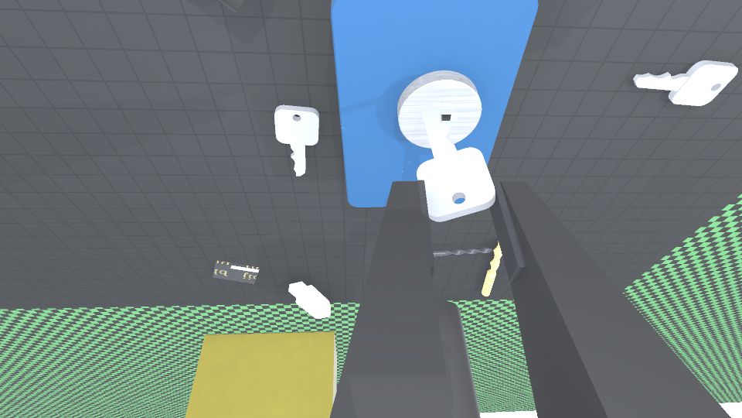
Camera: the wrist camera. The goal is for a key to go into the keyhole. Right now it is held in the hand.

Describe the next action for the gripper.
Tilt the key's tail end 3° to the left and 7° toward the viewer, pivoting on its leading end. Turn it 21° clockwise, as seen from its tail end. Shift the key 2 mm to the right and 9 mm away from the viewer. Then guide it straight in.
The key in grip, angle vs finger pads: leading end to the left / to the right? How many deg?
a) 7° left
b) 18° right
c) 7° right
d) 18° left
a
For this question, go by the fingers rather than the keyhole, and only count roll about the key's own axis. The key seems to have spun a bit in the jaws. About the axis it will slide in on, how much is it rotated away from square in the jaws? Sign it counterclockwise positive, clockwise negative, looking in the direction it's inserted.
20°
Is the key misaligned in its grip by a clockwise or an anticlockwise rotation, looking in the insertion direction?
Anticlockwise
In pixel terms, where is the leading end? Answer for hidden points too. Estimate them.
(431, 106)
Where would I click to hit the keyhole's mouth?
(439, 117)
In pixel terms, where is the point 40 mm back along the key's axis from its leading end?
(459, 199)
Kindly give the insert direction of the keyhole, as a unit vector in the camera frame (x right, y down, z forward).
[-0.04, -0.78, 0.62]
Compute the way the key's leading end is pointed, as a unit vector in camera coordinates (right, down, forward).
[-0.13, -0.84, 0.53]
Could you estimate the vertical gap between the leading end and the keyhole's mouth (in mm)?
4 mm
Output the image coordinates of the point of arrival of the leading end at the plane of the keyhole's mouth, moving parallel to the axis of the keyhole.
(430, 100)
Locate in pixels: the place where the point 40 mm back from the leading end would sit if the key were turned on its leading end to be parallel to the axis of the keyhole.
(450, 191)
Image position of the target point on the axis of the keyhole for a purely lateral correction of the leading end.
(441, 123)
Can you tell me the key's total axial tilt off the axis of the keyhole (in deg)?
8°
